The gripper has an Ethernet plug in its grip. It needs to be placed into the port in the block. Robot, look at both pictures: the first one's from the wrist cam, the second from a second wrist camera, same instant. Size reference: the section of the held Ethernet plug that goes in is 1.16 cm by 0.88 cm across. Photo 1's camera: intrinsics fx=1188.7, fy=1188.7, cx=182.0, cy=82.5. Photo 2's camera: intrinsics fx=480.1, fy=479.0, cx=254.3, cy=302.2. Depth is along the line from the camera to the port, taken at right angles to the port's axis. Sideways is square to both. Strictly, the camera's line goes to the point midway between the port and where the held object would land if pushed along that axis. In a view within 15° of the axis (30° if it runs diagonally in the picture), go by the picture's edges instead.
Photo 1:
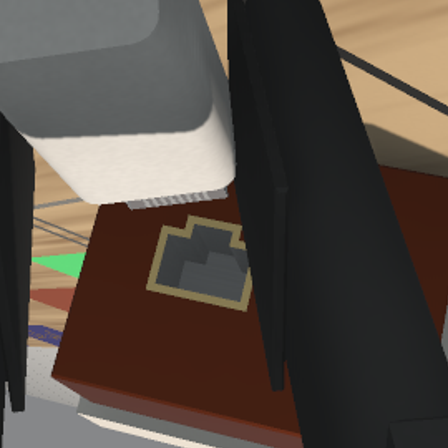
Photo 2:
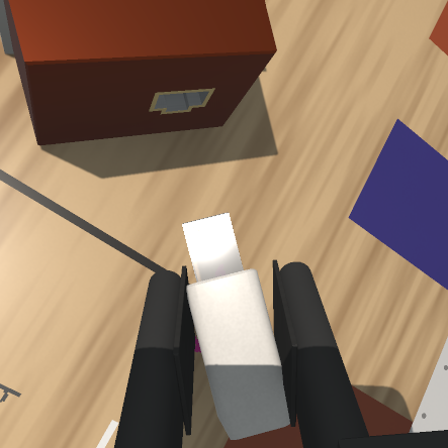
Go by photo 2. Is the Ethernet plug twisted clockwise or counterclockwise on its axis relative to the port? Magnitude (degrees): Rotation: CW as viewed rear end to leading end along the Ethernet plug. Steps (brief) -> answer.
Across its leading end, its midline runs from (183, 225) to (228, 214)
Matched to the port, that would run from (183, 224) to (227, 216)
So it's rolled about 19° counterclockwise
So: Counterclockwise, 19 degrees
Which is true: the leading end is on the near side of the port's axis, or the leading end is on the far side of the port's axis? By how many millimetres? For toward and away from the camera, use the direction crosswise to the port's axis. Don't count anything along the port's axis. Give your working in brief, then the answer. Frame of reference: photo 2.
Photo 2: leading end at (205, 220), port at (181, 100)
Photo 1: leading end at (177, 177), port at (203, 267)
Let g be the gap along the axis, d the offset away from photo 2's camera, and s the offset to the right in photo 2
s ≈ -1.4 mm
In photo 2 it looks 27.8 mm out along the axis: 0.92 g + 0.39 d = 27.8
In photo 1 it looks 10.6 mm out along the axis: 0.28 g + 0.87 d + 0.41 s = 10.6
Solving: g = 28.7 mm, d = 3.6 mm
So: Far side, 3.6 mm
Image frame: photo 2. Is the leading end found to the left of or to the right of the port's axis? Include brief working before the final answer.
Leading end at (205, 220), port at (181, 100)
Gap along the axis ≈ 28.7 mm
Pushed straight in, it lands at (177, 107)
Its miss has a component of 5.8 px left
Scale that way ≈ 4.12 px/mm
Offset = 5.8 / 4.12 = 1.4 mm
So: Left
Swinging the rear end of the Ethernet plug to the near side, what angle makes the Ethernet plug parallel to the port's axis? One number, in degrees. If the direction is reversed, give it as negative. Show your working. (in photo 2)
Leading end at (205, 220)
50 mm back along its center line: (256, 416)
If it were straight, that would be at (255, 414)
The difference has a component of 1.9 px to the near side
At about 0.99 px/mm, that's 1.9 / 0.99 = 1.9 mm
Its rear end leans asin(1.9 / 50) = 2° that way, so its leading end points to the far side
So: -2
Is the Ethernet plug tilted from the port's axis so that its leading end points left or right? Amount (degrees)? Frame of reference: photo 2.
0 degrees
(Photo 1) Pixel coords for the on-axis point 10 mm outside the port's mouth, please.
(192, 248)
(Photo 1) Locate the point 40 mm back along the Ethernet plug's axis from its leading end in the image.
(100, 49)
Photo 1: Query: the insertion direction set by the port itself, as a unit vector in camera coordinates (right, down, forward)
[0.16, 0.39, 0.91]
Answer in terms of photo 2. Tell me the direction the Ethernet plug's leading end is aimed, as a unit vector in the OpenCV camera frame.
[-0.25, -0.97, 0.02]
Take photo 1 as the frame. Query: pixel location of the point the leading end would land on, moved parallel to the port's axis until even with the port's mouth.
(211, 241)
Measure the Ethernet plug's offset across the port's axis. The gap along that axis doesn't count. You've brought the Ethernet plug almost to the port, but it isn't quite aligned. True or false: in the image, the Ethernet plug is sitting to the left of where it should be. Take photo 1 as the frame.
False
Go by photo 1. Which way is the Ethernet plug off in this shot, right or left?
It's off to the right.
